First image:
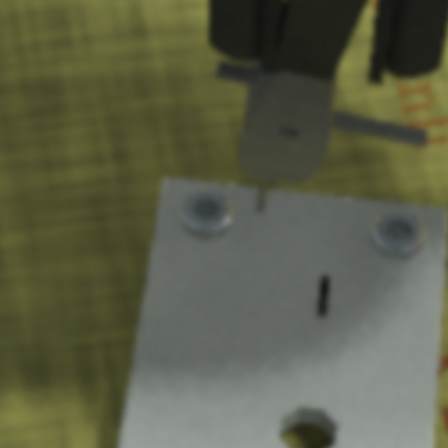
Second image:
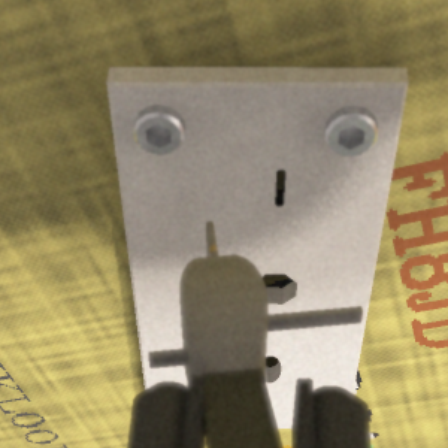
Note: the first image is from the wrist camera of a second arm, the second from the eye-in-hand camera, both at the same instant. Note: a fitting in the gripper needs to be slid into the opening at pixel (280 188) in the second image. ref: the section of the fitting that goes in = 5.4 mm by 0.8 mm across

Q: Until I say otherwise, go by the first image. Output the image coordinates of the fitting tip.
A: [261, 193]

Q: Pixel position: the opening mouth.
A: [323, 296]

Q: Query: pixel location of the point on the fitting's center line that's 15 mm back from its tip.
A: [292, 95]

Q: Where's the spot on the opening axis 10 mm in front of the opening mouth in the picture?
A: [331, 238]

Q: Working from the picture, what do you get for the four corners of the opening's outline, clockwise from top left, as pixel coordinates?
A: [320, 274], [330, 275], [326, 317], [316, 316]

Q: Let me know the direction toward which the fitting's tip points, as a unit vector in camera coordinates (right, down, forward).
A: [-0.16, 0.47, 0.87]

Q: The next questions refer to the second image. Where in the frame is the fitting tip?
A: [209, 238]

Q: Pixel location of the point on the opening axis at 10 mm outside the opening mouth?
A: [280, 247]

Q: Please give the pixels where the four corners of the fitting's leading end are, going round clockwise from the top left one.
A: [205, 220], [213, 220], [214, 256], [206, 256]

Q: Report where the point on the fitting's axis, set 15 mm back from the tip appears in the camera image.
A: [225, 342]

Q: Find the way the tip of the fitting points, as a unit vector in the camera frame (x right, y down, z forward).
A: [-0.08, -0.78, 0.62]

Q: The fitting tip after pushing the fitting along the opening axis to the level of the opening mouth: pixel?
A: [214, 166]

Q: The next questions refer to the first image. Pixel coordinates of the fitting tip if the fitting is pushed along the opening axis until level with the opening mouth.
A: [255, 265]

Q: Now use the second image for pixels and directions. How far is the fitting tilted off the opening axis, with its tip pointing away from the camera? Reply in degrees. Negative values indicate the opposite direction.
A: +1

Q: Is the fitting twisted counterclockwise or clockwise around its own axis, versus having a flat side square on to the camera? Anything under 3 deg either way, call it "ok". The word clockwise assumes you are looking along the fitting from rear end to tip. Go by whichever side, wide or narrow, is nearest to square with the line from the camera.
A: clockwise

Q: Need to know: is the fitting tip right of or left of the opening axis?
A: left

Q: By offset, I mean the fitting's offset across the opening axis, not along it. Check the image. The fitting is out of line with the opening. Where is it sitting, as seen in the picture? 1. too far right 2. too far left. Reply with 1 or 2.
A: 2

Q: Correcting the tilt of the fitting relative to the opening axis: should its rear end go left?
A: yes

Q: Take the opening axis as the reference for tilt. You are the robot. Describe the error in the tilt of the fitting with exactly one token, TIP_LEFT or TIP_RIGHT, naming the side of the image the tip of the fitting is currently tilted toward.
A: TIP_LEFT

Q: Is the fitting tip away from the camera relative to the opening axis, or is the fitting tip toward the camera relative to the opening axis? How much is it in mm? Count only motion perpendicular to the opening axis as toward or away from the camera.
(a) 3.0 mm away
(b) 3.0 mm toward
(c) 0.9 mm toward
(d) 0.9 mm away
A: b

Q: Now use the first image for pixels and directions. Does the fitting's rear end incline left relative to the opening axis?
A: no

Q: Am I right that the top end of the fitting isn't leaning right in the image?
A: No
